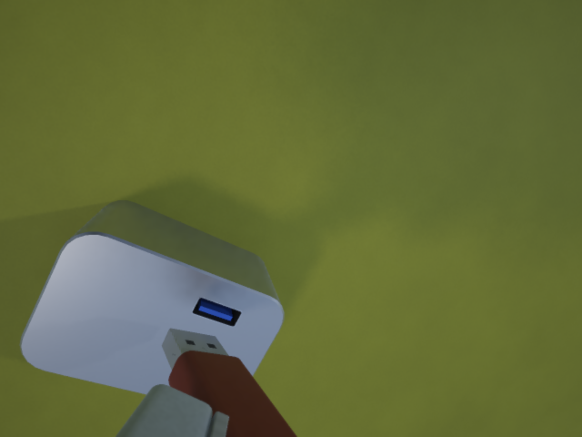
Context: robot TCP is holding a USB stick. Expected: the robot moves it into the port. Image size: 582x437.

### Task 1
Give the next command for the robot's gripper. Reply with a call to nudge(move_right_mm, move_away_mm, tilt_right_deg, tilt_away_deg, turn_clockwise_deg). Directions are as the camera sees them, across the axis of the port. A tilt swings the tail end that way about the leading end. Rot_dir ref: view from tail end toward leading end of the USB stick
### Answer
nudge(6.9, 0.9, -18, 4, 0)

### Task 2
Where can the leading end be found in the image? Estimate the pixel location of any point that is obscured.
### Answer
(189, 340)

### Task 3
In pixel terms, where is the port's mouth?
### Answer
(217, 312)

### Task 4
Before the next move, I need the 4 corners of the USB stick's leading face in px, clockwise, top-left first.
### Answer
(169, 327), (215, 335), (208, 352), (160, 345)

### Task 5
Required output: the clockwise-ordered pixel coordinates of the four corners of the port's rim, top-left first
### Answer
(200, 296), (242, 311), (233, 327), (191, 312)

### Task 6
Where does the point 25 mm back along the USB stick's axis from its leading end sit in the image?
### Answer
(230, 413)

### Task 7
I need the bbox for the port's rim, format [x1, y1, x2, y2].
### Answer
[191, 296, 242, 327]

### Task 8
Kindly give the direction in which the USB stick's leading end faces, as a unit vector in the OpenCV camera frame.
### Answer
[-0.53, -0.21, 0.82]

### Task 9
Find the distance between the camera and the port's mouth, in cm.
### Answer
9.8 cm

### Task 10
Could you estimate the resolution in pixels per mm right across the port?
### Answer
3.7

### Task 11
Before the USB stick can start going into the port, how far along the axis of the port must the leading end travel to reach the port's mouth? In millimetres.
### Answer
12.6 mm

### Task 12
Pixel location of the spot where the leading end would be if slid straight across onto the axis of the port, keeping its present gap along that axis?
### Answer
(219, 341)

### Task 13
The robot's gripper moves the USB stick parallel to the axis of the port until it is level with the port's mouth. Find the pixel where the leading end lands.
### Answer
(191, 311)
